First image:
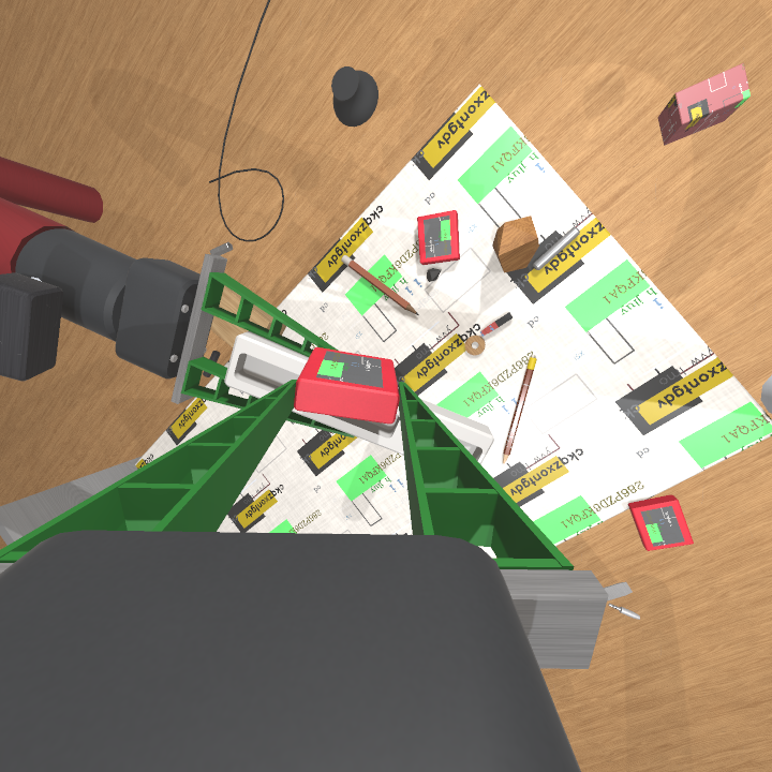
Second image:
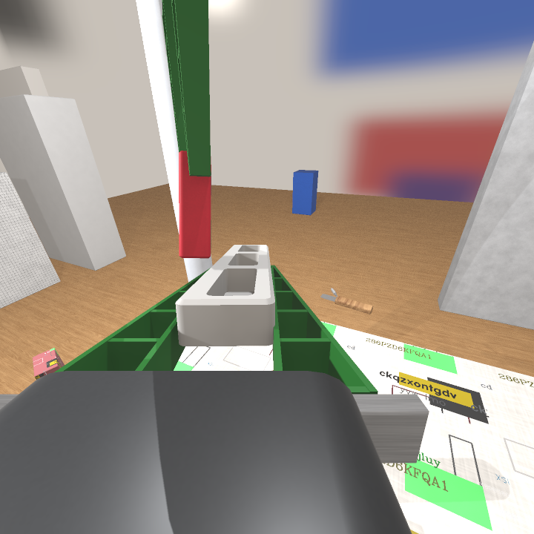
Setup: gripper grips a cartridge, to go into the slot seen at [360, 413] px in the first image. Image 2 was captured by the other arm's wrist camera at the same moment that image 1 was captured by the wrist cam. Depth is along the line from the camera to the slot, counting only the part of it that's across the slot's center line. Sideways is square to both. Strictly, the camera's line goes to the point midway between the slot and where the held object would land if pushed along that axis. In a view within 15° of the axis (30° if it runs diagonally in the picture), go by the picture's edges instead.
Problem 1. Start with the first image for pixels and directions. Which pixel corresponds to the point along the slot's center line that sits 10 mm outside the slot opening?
(358, 419)
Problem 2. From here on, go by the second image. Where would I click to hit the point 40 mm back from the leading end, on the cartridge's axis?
(197, 190)
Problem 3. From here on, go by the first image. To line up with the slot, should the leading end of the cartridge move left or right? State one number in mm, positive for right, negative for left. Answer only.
16.3
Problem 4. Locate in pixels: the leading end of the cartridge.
(352, 365)
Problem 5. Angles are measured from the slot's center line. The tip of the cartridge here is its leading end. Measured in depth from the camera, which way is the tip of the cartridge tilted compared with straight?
Toward the camera
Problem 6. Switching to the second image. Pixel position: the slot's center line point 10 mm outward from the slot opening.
(245, 243)
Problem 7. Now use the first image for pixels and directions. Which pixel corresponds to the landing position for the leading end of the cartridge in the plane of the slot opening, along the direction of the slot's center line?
(353, 364)
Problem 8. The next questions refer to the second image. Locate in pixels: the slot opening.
(245, 258)
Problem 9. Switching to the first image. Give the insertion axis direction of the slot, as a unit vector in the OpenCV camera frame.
[0.06, -0.31, 0.95]
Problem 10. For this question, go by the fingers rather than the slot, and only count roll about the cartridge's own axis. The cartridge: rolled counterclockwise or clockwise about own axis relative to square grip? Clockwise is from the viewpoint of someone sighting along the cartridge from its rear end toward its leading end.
Clockwise
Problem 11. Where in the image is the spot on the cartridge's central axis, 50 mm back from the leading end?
(347, 399)
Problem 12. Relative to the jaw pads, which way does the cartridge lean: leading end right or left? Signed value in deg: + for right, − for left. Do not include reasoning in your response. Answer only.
-2
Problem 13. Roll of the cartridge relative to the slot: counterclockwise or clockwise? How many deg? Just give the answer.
Counterclockwise, 12°
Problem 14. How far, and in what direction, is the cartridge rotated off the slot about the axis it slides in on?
12 degrees counterclockwise
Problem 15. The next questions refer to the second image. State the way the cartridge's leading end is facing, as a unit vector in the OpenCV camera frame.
[-0.03, 0.99, 0.10]
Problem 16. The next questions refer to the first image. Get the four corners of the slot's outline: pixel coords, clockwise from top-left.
(328, 386), (401, 416), (390, 439), (319, 411)
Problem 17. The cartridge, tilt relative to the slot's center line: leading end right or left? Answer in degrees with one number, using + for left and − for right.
7
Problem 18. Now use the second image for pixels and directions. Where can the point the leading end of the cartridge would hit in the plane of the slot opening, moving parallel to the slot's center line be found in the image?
(197, 262)
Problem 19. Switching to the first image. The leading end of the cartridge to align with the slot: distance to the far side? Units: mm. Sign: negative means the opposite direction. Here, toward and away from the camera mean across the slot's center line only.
28.2
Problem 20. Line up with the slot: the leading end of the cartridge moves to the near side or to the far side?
Far side
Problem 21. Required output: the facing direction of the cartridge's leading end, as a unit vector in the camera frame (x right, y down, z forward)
[-0.04, -0.38, 0.92]
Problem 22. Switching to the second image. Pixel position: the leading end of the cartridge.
(197, 256)
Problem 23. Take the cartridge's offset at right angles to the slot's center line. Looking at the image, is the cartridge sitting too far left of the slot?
Yes
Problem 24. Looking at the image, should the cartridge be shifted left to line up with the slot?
No
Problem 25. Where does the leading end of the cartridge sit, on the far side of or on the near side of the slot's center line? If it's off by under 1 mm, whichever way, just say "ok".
Near side
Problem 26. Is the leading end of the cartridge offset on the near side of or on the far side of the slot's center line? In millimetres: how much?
Near side, 10.4 mm
